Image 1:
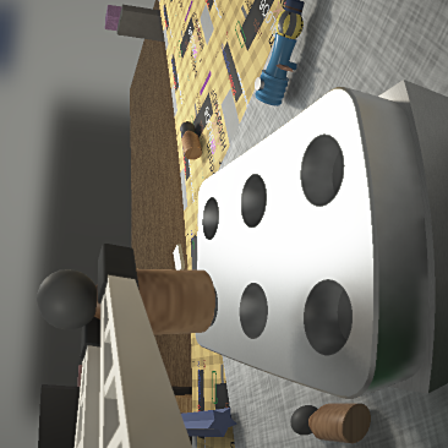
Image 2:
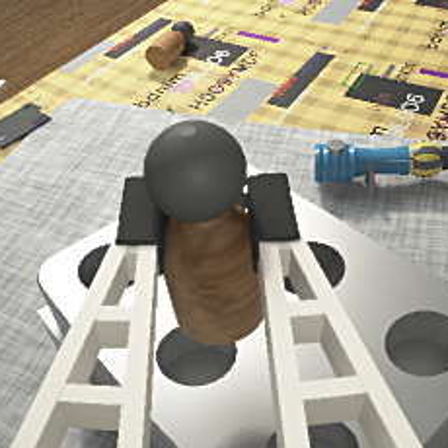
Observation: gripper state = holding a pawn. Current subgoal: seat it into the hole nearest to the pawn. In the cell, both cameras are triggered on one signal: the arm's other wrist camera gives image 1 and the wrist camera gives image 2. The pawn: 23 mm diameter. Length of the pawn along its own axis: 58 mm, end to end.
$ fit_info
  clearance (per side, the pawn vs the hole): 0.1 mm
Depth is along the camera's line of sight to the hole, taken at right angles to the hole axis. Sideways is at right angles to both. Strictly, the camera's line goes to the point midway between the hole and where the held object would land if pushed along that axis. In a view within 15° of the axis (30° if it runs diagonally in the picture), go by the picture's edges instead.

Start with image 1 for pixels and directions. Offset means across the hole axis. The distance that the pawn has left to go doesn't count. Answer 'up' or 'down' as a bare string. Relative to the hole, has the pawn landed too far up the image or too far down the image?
up

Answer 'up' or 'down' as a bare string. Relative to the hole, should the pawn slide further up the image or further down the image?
down

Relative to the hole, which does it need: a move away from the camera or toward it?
away

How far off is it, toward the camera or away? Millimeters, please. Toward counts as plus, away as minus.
+8.8 mm

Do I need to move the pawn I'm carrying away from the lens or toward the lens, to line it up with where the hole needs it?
I need to move it away from the lens.
